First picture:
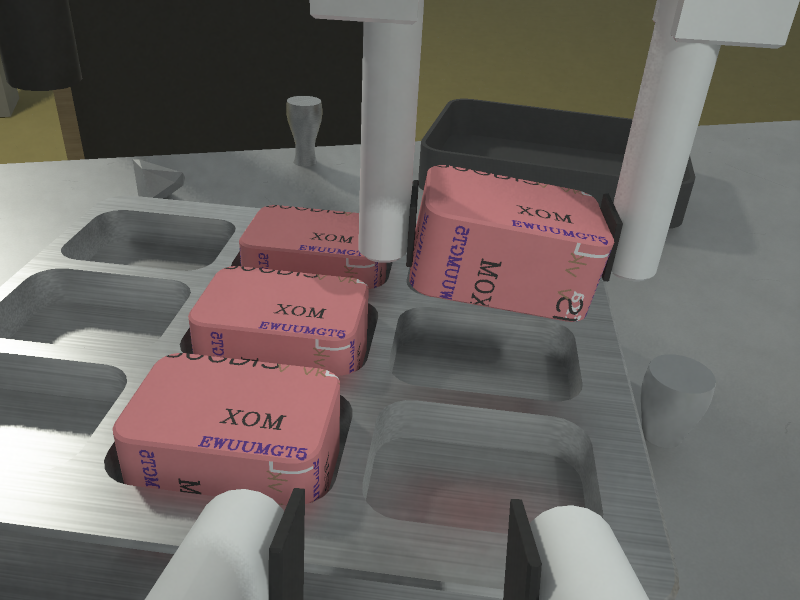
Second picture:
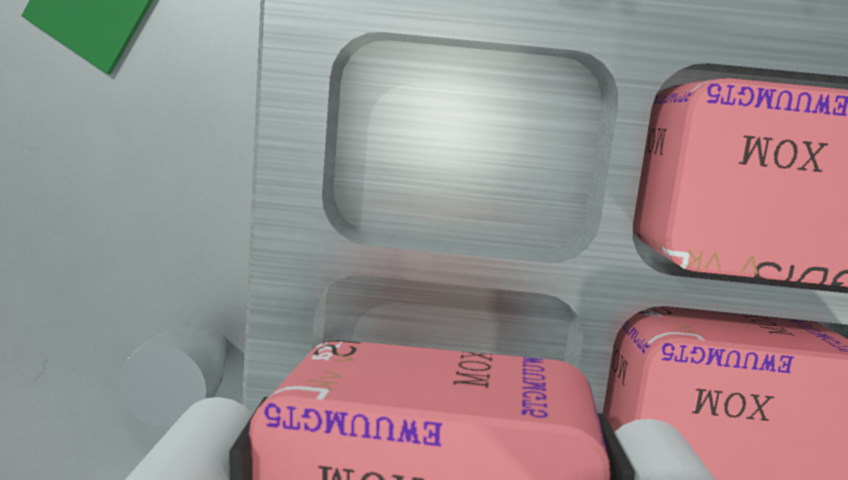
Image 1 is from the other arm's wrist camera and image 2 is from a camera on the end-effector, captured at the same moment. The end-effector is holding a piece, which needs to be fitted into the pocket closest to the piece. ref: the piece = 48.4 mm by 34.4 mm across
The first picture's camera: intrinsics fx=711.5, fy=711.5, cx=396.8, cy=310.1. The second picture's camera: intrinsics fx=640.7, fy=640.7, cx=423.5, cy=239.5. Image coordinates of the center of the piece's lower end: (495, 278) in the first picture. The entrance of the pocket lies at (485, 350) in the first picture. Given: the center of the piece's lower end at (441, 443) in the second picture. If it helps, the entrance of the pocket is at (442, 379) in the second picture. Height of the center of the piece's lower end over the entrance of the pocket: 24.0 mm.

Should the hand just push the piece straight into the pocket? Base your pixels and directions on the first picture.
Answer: Not yet. Swing the piece's rear end 7.0° to the left, pivoting on its leading end. Turn it 3.3° clockwise, as seen from its rear end. Then slide it straight in.

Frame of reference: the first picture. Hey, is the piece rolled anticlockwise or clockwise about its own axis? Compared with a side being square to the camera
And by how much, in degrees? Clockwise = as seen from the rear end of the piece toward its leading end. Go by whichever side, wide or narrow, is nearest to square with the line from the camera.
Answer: 10.9° anticlockwise
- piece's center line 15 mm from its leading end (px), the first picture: (508, 230)
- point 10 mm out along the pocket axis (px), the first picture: (489, 322)
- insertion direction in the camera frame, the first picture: [-0.05, 0.84, 0.54]
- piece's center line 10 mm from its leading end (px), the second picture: (432, 475)
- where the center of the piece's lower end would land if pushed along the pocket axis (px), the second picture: (441, 385)
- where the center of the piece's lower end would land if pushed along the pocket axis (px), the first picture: (485, 347)
